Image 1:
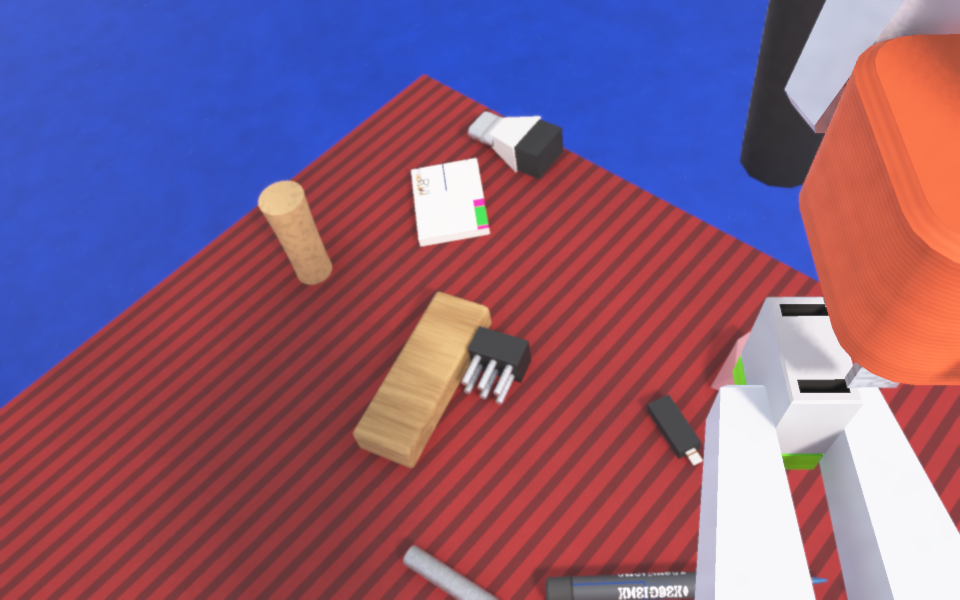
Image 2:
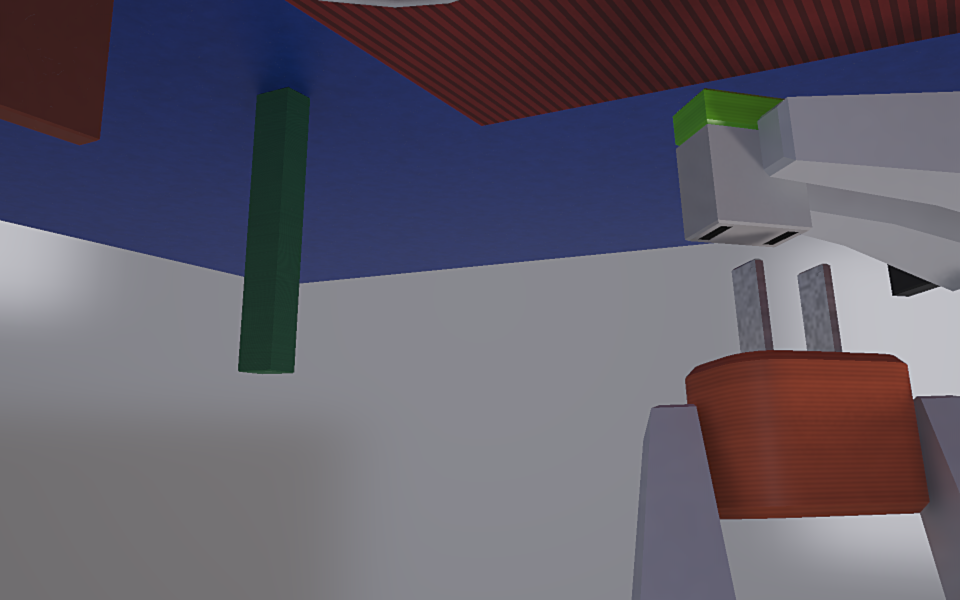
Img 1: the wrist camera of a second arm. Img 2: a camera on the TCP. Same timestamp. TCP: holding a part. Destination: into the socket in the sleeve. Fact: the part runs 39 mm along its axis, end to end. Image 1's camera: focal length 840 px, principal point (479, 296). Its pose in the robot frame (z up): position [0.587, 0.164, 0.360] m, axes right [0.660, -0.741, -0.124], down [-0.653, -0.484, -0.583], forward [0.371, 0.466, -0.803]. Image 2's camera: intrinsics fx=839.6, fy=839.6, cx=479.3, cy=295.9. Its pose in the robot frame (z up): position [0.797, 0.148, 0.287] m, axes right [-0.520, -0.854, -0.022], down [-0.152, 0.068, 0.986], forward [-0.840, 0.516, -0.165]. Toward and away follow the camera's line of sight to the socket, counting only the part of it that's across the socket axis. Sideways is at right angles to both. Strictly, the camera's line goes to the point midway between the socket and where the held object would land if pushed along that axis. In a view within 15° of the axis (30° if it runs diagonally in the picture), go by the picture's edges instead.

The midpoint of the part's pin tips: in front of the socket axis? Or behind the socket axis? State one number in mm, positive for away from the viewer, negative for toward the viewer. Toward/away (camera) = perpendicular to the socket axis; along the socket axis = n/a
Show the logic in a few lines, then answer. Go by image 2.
Image 2: leading end at (780, 265), socket at (748, 235)
Image 1: leading end at (857, 342), socket at (813, 346)
Let g be the gap along the axis, d the offset away from image 2's camera, and s the offset to the right in image 2
s ≈ 4.4 mm
In image 2 it looks 5.5 mm out along the axis: 0.96 g + 0.3 d = 5.5
In image 1 it looks 3.2 mm out along the axis: 0.59 g - 0.77 d - 0.23 s = 3.2
Solving: g = 6.0 mm, d = -0.9 mm
=> -0.9

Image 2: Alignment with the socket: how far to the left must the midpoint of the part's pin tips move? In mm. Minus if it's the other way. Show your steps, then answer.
Leading end at (780, 265), socket at (748, 235)
Gap along the axis ≈ 6.1 mm
Pushed straight in, it lands at (775, 230)
Its miss has a component of 28.1 px to the right
Scale that way ≈ 6.4 px/mm
Offset = 28.1 / 6.4 = 4.4 mm
=> +4.4

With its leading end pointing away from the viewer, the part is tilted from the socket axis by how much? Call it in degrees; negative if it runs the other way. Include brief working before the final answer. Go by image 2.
If it were straight, the part would be seen about 75° from end-on
It's seen about 75° from end-on
Its rear end leans 75 - 75 = 0°
=> 0

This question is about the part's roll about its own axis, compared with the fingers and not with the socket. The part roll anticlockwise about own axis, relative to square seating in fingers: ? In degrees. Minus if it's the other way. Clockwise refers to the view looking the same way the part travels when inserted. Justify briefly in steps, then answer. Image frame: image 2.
Across its leading end, its midline runs from (742, 263) to (816, 268)
Square in the fingers, that would run from (736, 267) to (824, 264)
So it's rolled about 20° clockwise
=> -20

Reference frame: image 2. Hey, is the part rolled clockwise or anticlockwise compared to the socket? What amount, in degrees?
0°
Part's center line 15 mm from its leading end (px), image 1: (900, 277)
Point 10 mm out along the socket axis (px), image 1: (836, 308)
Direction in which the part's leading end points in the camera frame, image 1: [0.02, 0.57, 0.82]
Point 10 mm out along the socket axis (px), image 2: (755, 293)
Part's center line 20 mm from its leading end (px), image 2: (795, 388)
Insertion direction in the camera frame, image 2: [-0.03, -0.97, 0.25]
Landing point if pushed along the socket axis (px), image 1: (842, 364)
